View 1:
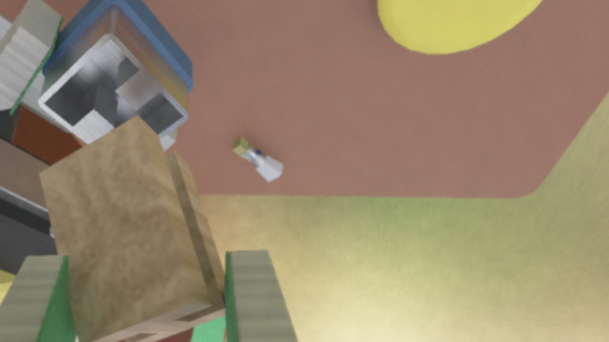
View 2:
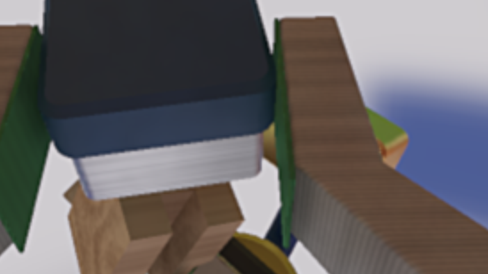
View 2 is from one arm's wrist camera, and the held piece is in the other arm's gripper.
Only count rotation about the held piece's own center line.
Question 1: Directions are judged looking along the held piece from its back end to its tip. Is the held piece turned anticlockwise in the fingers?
yes
